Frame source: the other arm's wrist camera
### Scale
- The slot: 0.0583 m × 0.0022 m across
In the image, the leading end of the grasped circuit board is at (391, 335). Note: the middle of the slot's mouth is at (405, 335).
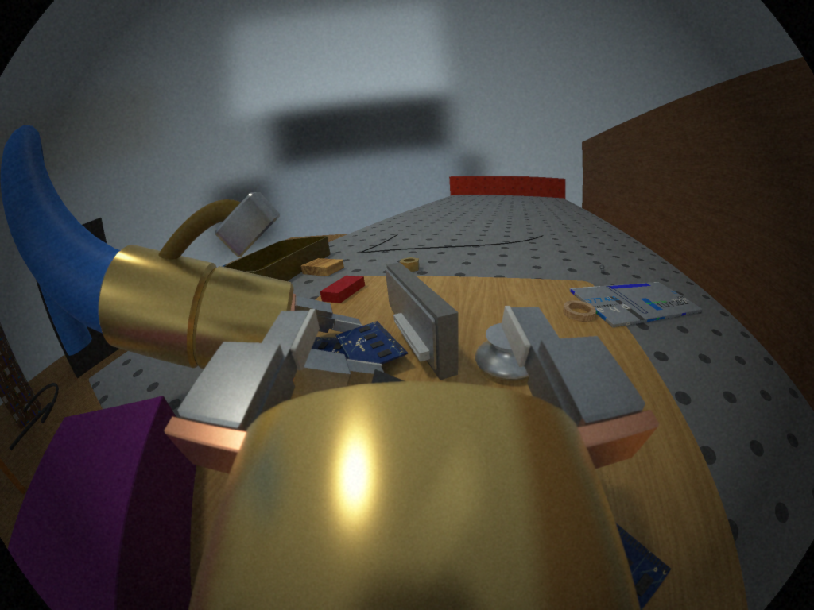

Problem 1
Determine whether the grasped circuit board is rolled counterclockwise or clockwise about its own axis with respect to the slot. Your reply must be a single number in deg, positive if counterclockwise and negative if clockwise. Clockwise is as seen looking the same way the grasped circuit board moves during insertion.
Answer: 0
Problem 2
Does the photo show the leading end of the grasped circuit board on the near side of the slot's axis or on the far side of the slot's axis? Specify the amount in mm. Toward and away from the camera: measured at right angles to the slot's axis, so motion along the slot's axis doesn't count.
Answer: Unclear from this view: probably between 6.0 mm to the far side and 21.0 mm to the far side. A closer look or another angle would help.
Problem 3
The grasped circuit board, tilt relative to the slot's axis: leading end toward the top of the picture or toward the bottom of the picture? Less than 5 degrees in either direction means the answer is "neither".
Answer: Up
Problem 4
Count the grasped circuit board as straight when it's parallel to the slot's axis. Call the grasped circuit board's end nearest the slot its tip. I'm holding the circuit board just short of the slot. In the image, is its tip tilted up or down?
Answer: Up
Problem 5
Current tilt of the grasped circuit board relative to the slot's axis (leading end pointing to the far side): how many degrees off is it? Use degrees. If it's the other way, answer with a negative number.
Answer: +7
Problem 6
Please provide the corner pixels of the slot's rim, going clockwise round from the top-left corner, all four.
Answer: (394, 318), (418, 354), (418, 356), (394, 320)
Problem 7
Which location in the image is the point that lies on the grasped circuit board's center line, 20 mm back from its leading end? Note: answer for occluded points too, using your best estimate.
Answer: (367, 344)
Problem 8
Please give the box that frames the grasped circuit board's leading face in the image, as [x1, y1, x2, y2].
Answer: [377, 321, 407, 353]
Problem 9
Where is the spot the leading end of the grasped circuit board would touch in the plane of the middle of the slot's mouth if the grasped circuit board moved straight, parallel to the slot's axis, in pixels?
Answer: (401, 333)
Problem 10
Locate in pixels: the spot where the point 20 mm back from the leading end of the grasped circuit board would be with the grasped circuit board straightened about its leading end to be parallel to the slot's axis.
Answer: (366, 341)
